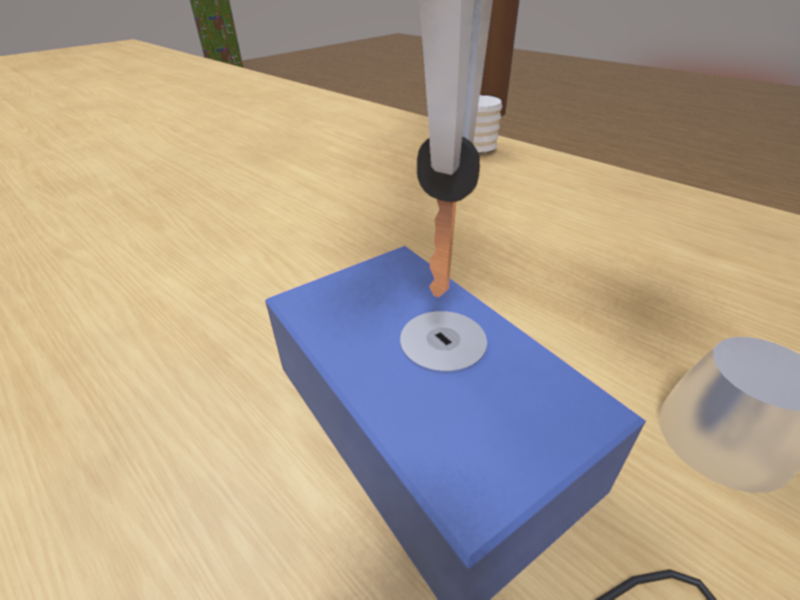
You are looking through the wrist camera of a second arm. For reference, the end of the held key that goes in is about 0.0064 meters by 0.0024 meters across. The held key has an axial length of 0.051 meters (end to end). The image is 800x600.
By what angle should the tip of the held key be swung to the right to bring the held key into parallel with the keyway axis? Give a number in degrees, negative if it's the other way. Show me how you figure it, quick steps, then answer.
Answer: Tip at (437, 294)
30 mm back along its center line: (444, 209)
If it were straight, that would be at (441, 212)
The difference has a component of 2.6 px to the right
At about 3.43 px/mm, that's 2.6 / 3.43 = 0.8 mm
Its rear end leans asin(0.8 / 30) = 2° that way, so its tip points to the left
Answer: +2
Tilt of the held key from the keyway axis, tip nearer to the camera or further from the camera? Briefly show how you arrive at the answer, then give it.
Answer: If it were straight, the held key would be seen about 53° from end-on
It's seen about 57° from end-on
Its rear end leans 57 - 53 = 4° further from the camera, so its tip points nearer to the camera
Answer: nearer
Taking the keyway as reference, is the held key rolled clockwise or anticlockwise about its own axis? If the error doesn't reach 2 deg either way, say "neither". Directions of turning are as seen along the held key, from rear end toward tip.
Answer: anticlockwise
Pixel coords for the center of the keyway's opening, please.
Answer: (443, 338)
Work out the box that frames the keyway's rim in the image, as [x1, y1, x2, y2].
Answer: [434, 331, 452, 345]
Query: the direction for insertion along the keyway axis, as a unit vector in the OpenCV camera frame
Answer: [0.02, 0.79, 0.62]
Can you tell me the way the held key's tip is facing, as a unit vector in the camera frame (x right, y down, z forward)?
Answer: [-0.02, 0.83, 0.55]
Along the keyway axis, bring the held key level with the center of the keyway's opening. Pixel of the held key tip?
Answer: (435, 340)
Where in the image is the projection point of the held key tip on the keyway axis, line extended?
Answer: (445, 292)
